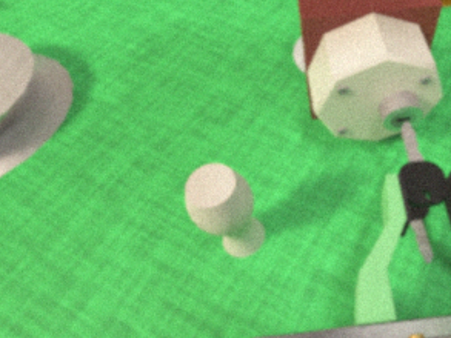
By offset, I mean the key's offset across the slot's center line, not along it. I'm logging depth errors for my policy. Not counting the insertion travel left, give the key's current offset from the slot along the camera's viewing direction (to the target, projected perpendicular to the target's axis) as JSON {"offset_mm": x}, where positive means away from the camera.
{"offset_mm": -2.2}

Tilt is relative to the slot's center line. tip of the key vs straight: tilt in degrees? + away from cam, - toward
+3°

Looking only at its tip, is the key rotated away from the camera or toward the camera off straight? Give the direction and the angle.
Away from the camera, 3°

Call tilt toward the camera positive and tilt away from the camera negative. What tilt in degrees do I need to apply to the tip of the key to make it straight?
+3°

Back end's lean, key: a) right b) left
b

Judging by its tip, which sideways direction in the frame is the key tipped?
Right
